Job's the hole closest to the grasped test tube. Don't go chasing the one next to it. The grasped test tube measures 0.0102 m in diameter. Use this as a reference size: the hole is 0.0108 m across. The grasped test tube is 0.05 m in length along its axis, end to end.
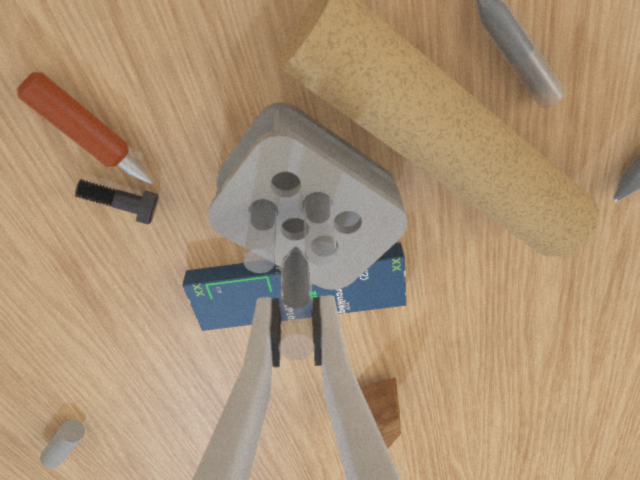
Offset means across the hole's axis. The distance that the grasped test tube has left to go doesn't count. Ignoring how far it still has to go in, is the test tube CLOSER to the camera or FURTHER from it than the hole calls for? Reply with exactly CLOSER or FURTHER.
FURTHER
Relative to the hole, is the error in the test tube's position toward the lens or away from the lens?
Away from the lens
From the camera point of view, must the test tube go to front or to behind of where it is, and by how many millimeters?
To front, 4 mm
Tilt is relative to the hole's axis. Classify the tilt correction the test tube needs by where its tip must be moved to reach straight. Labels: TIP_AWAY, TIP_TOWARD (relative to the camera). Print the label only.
TIP_TOWARD
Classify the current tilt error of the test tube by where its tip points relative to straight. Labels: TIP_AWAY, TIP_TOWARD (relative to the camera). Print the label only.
TIP_AWAY
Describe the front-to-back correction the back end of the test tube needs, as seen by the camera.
Leaning away from the camera
